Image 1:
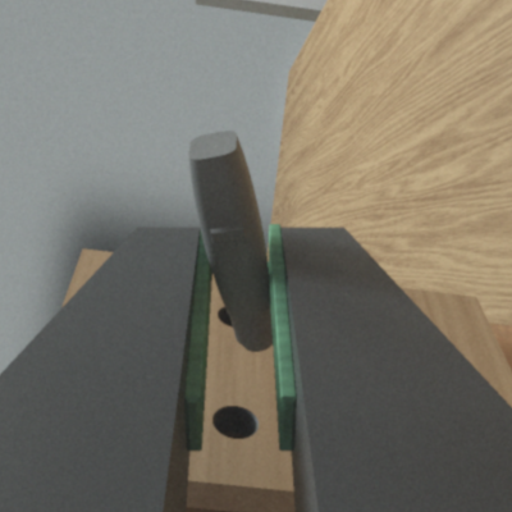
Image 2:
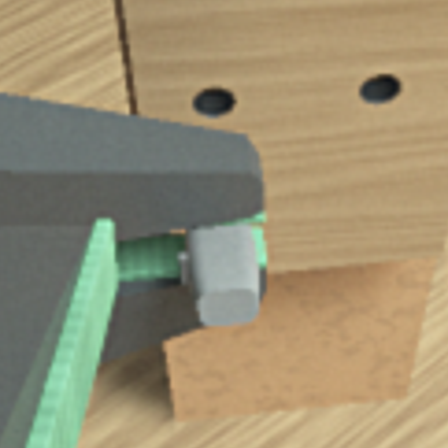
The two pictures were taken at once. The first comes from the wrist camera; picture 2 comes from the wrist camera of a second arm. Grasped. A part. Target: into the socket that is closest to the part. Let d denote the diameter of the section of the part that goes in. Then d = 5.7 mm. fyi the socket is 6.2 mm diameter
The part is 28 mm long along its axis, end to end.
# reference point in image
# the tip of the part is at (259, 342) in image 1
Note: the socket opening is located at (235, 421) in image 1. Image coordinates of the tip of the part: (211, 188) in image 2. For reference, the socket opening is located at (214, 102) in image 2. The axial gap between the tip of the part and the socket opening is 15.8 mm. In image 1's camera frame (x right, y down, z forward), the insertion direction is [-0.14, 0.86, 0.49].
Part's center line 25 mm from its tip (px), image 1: (218, 169)
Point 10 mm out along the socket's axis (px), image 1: (245, 367)
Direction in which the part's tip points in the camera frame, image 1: [0.20, 0.86, 0.47]
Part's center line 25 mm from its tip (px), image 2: (226, 292)
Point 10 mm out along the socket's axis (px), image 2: (219, 152)
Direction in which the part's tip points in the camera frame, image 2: [-0.13, -0.55, 0.82]
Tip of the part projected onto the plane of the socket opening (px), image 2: (203, 107)
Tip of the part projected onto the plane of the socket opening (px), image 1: (241, 431)
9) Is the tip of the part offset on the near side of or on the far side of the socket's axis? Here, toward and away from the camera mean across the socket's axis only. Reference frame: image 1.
Near side
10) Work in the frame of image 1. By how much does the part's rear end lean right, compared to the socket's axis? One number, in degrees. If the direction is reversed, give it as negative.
-19
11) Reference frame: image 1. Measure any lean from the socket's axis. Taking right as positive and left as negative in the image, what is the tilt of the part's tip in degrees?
19°
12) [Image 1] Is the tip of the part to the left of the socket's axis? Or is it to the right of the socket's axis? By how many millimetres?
Right, 1.1 mm
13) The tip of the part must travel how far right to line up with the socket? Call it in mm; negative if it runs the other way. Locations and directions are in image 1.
-1.1
